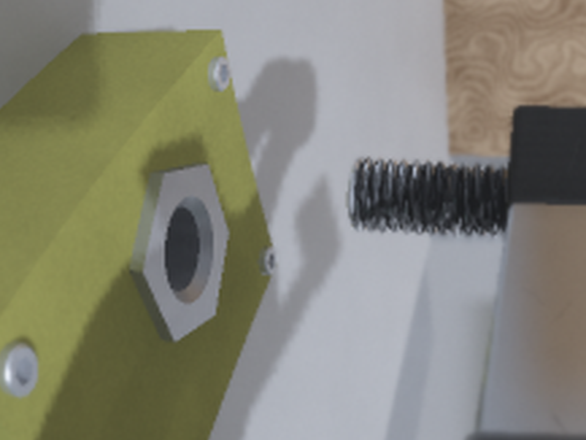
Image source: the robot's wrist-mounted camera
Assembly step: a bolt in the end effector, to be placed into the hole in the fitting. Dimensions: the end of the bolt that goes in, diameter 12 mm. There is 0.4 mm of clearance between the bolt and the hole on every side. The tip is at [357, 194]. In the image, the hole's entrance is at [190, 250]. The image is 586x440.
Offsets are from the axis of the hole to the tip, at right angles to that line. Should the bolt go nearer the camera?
Yes
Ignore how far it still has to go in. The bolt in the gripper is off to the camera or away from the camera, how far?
Away from the camera, 10 mm.
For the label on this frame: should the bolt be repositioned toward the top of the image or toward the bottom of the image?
Bottom
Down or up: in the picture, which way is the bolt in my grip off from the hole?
up
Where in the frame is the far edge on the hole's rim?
[208, 249]
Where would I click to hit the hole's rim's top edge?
[192, 207]
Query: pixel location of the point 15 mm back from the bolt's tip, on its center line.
[450, 198]
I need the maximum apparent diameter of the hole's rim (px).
84
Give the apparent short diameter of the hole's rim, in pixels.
38
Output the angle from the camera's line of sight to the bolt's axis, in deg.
74.4
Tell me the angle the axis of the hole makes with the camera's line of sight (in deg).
62.1
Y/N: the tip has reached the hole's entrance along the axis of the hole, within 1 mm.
No
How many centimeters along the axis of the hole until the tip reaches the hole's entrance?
2.4 cm
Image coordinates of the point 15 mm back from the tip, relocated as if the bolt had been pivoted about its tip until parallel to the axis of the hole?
[450, 197]
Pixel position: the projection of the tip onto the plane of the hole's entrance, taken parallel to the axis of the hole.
[222, 187]
